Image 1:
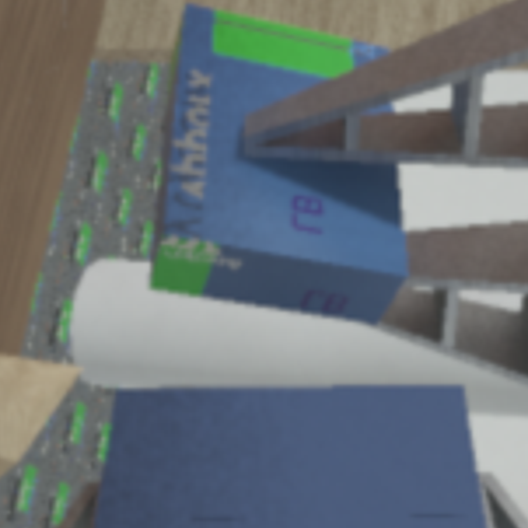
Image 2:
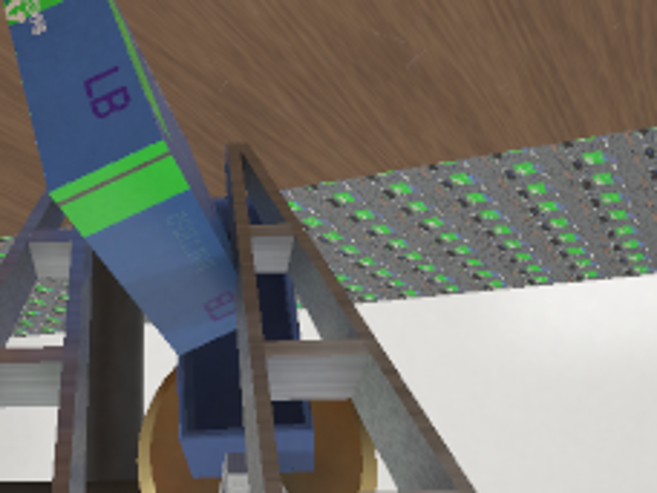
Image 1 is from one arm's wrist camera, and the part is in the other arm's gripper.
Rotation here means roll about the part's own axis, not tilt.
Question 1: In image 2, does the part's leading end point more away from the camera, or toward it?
Away
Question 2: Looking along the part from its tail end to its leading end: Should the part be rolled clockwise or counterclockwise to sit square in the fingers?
Clockwise
